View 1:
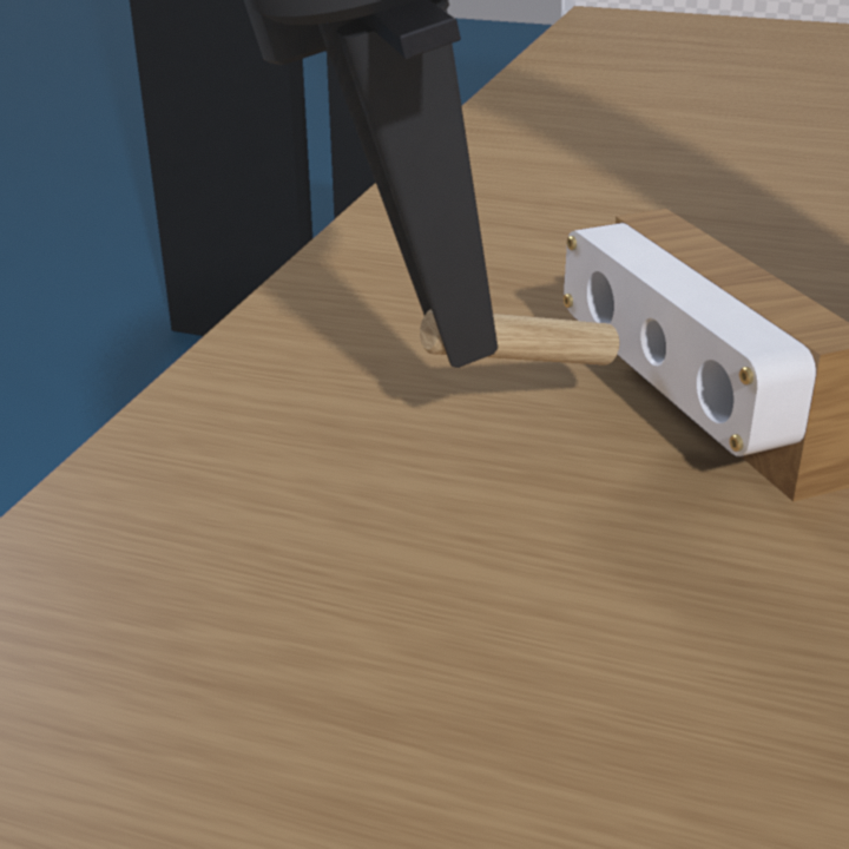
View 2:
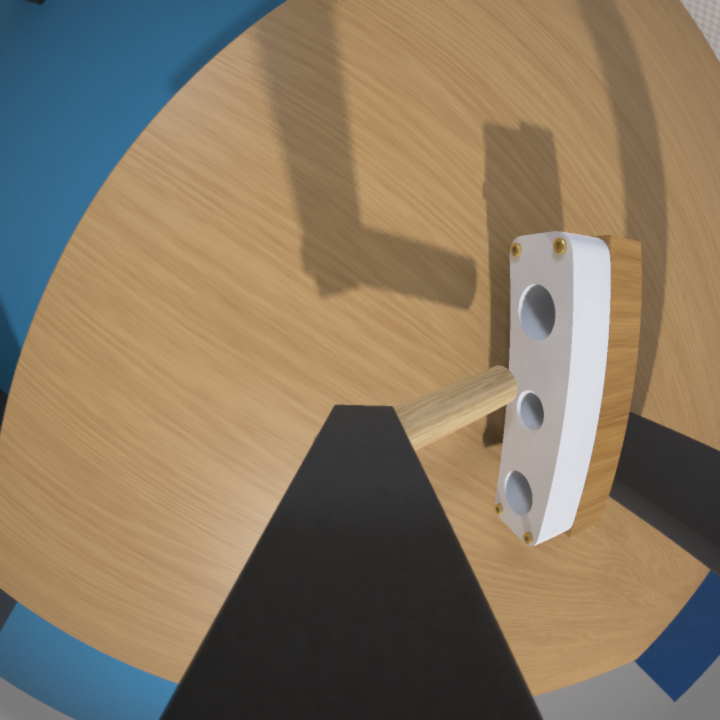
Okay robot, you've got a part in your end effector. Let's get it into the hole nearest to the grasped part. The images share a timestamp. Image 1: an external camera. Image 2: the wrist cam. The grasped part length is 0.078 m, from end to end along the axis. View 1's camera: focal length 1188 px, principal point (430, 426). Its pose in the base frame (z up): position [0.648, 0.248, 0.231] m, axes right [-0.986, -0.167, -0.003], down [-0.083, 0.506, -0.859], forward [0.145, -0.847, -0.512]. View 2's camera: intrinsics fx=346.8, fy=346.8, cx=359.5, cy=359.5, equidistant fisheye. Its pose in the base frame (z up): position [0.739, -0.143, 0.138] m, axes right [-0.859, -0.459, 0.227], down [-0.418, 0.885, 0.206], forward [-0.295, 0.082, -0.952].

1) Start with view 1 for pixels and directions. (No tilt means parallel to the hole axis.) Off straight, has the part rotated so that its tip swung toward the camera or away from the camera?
Away from the camera

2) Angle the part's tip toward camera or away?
toward

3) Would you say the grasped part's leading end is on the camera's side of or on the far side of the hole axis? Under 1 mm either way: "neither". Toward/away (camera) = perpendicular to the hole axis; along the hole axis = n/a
far side

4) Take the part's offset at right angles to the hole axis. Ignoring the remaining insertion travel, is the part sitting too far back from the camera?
Yes.

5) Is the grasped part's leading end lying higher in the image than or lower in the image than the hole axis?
higher

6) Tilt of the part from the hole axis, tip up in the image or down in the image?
down

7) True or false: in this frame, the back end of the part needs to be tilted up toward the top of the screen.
False
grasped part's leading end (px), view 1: (608, 344)
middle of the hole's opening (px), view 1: (653, 341)
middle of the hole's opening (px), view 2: (529, 411)
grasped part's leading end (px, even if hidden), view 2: (503, 383)
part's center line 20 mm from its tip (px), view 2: (469, 399)
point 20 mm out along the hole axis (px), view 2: (490, 420)
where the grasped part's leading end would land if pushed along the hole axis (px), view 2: (525, 379)
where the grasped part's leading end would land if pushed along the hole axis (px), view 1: (635, 339)

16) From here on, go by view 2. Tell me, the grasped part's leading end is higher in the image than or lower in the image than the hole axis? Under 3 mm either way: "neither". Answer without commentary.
higher

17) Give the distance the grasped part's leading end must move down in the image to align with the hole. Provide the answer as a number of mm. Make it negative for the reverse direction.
13
